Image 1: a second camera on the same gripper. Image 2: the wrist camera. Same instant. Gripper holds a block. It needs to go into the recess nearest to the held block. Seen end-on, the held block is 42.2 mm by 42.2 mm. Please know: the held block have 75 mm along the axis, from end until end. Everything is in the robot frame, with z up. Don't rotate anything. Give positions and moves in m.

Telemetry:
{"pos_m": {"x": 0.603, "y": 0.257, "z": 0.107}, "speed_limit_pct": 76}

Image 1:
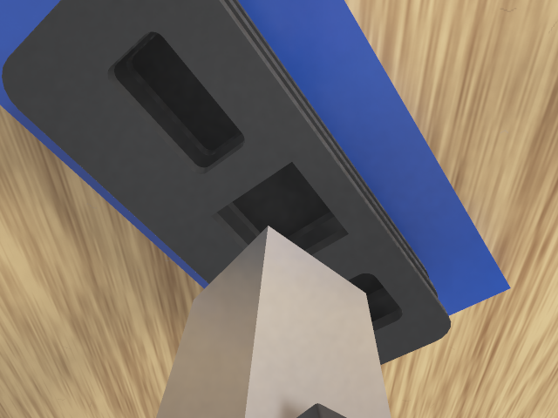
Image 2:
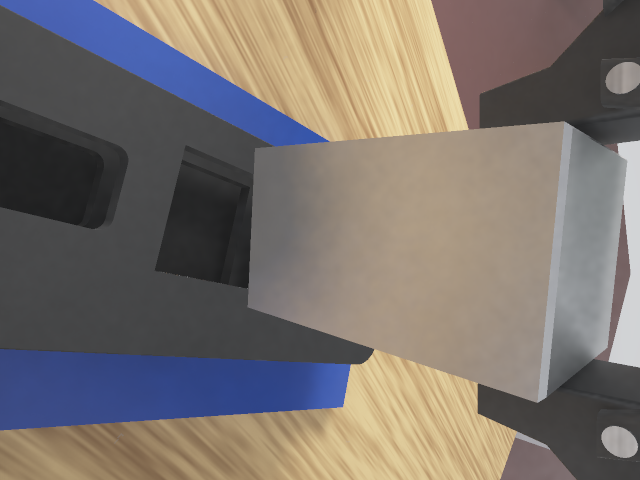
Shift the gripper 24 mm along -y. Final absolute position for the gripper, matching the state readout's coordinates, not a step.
{"x": 0.603, "y": 0.233, "z": 0.107}
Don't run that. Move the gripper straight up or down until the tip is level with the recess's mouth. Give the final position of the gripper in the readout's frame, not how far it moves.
{"x": 0.603, "y": 0.257, "z": 0.064}
